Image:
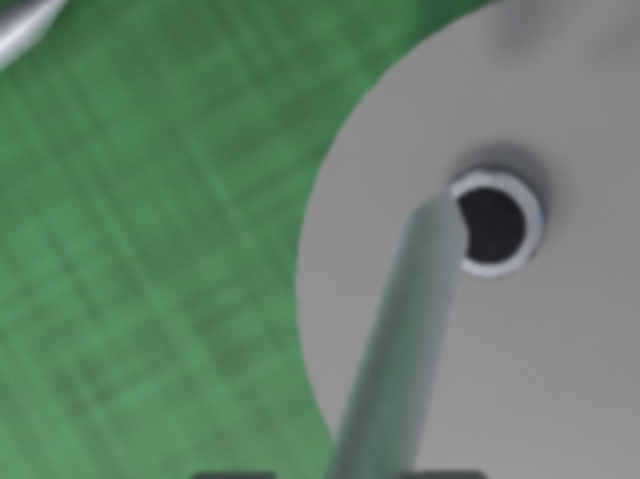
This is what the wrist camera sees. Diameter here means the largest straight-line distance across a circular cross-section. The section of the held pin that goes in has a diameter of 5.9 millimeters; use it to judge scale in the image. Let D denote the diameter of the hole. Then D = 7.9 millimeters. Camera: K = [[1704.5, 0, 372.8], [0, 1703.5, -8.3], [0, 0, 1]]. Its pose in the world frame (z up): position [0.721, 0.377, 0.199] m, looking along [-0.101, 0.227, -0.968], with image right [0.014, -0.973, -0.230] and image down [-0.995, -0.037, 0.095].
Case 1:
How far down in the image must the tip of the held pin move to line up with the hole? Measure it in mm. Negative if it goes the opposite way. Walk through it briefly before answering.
Tip at [447, 190], hole at [486, 226]
Gap along the axis ≈ 10.4 mm
Pushed straight in, it lands at [467, 168]
Its miss has a component of 56.7 px up in the image
Scale that way ≈ 10.11 px/mm
Offset = 56.7 / 10.11 = 5.6 mm
Answer: 5.6
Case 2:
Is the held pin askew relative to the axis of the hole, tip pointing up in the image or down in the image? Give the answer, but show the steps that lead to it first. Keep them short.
Tip at [447, 190]
30 mm back along its center line: [397, 369]
If it were straight, that would be at [371, 274]
The difference has a component of 96.6 px down in the image
At about 13.09 px/mm, that's 96.6 / 13.09 = 7.4 mm
Its back end leans asin(7.4 / 30) = 14° that way, so its tip points up in the image
Answer: up
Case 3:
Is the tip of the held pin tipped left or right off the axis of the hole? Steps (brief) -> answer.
Tip at [447, 190]
30 mm back along its center line: [397, 369]
If it were straight, that would be at [371, 274]
The difference has a component of 24.1 px right
At about 13.1 px/mm, that's 24.1 / 13.1 = 1.8 mm
Its back end leans asin(1.8 / 30) = 3° that way, so its tip points left
Answer: left
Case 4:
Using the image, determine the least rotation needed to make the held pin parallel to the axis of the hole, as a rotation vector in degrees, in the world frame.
[-4, 14, 0]
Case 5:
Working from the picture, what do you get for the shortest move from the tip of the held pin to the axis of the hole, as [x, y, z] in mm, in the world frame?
[-5.6, -2.0, 0.0]
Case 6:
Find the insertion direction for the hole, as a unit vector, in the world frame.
[0.00, 0.00, -1.00]
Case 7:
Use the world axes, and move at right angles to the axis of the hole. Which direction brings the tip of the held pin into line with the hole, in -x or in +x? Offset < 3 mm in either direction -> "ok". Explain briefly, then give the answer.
Move right ≈ 1.9 mm, along [0.01, -1.00, 0.00]
Move down in the image ≈ 5.6 mm, along [-1.00, -0.01, 0.00]
x: 1.9 × 0.01 + 5.6 × -1.0 = -5.6 mm
Answer: -x
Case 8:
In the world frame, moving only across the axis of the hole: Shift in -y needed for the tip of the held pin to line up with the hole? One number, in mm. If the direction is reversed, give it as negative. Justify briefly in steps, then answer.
Move right ≈ 1.9 mm, along [0.01, -1.00, 0.00]
Move down in the image ≈ 5.6 mm, along [-1.00, -0.01, 0.00]
y: 1.9 × -1.0 + 5.6 × -0.01 = -2.0 mm
Answer: 2.0
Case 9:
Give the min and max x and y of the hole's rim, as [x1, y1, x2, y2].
[447, 186, 526, 265]
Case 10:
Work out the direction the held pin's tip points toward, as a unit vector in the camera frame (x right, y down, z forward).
[0.16, -0.34, 0.93]
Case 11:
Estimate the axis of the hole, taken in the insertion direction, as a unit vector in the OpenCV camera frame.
[0.23, -0.10, 0.97]
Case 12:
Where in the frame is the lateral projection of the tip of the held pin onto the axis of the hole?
[467, 252]
